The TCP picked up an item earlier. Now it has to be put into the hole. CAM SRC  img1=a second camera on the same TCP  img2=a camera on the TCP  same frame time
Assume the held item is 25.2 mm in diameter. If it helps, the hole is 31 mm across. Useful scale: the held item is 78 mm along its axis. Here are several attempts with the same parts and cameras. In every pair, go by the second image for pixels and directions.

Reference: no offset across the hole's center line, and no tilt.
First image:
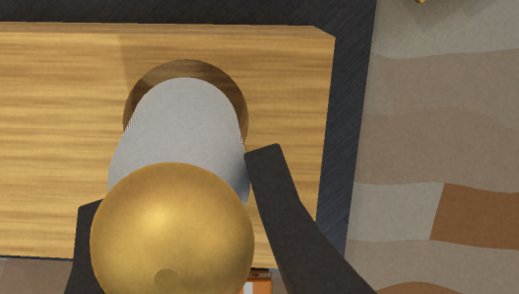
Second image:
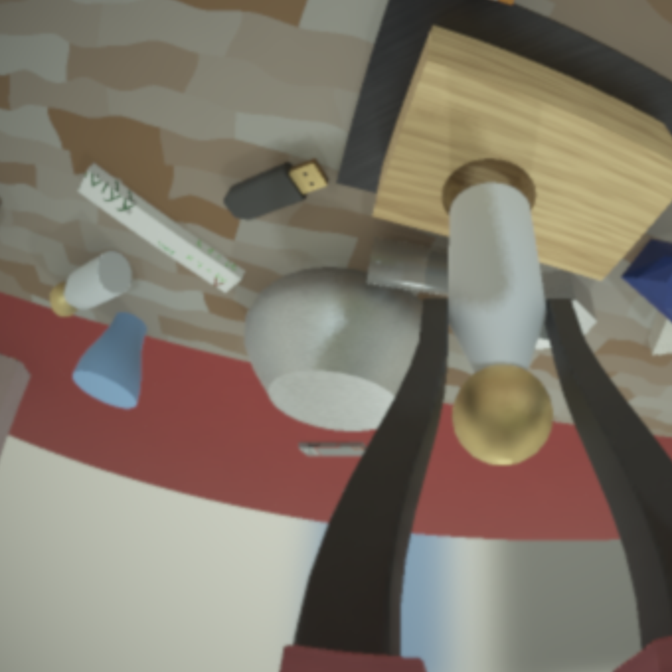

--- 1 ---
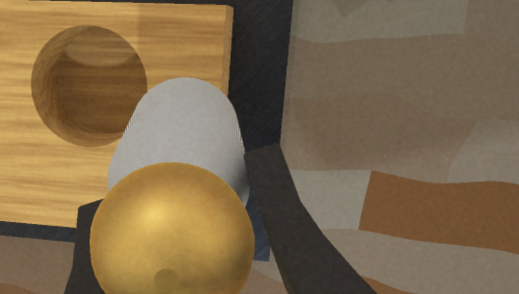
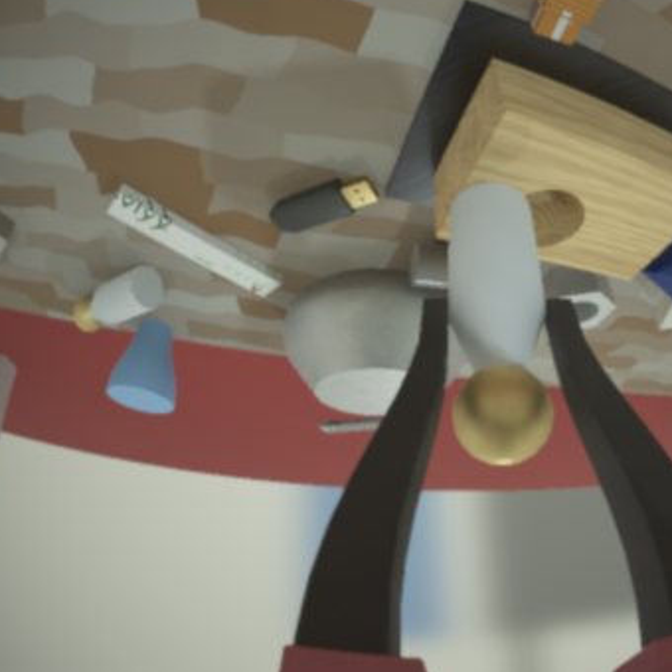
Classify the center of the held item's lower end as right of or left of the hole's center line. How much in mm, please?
left, 17.3 mm

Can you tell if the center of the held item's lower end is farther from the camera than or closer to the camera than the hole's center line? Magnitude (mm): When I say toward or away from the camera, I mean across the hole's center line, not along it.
closer, 21.7 mm

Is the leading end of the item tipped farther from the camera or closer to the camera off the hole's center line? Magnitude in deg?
farther, 7°
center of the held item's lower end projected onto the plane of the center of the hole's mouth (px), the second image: [486, 187]

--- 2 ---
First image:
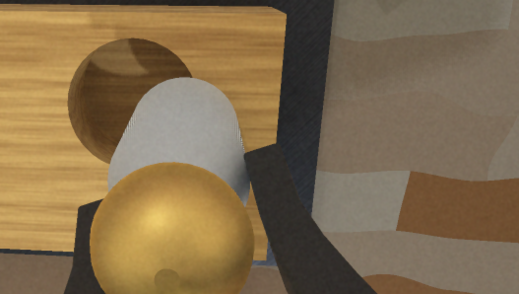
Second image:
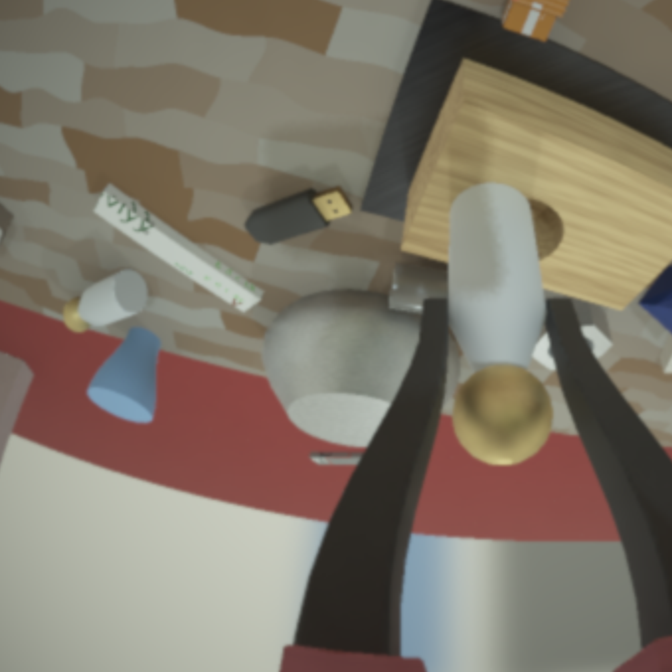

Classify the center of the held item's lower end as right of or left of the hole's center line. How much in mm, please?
left, 8.2 mm

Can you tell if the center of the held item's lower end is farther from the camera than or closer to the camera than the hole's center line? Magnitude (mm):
closer, 10.7 mm

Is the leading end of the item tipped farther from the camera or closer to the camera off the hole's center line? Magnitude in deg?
0°
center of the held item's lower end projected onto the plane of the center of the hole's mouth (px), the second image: [490, 212]

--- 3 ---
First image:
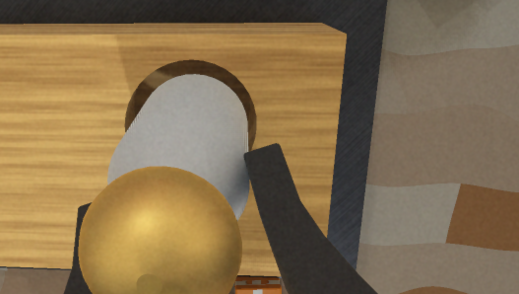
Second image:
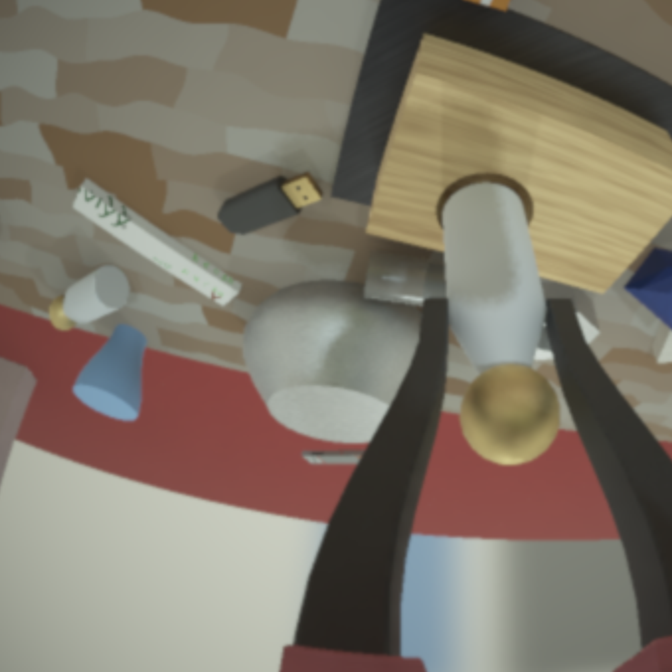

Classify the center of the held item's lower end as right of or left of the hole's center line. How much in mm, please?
left, 0.7 mm

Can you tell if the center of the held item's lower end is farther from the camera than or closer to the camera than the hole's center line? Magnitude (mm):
closer, 0.3 mm
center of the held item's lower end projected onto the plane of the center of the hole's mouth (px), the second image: [483, 211]

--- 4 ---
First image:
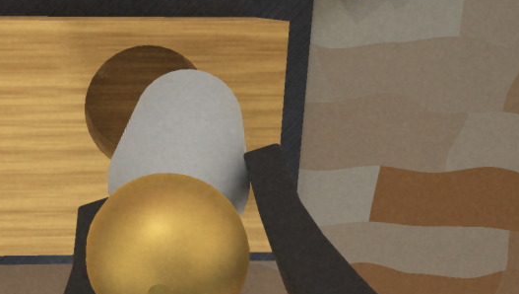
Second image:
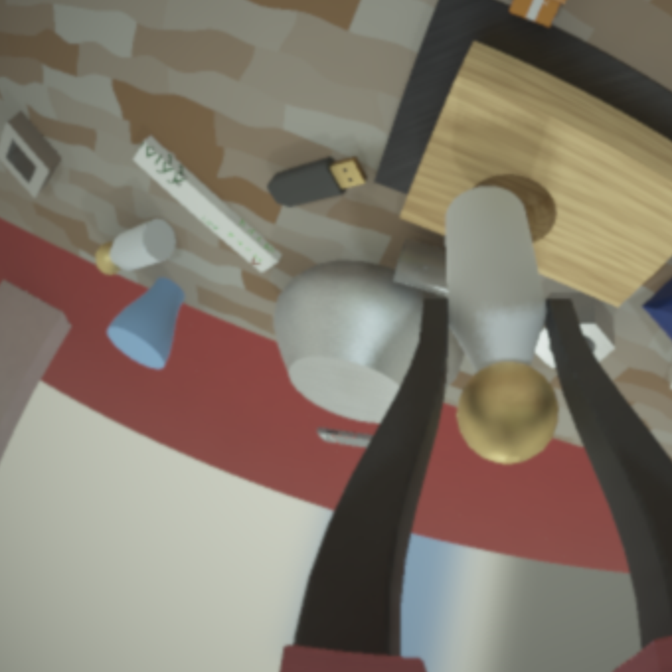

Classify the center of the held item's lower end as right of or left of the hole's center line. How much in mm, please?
left, 7.8 mm

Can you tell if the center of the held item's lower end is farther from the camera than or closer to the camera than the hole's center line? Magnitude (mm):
closer, 3.9 mm

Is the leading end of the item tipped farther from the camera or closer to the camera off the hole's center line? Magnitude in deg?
farther, 2°
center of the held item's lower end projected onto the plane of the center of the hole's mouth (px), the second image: [489, 199]
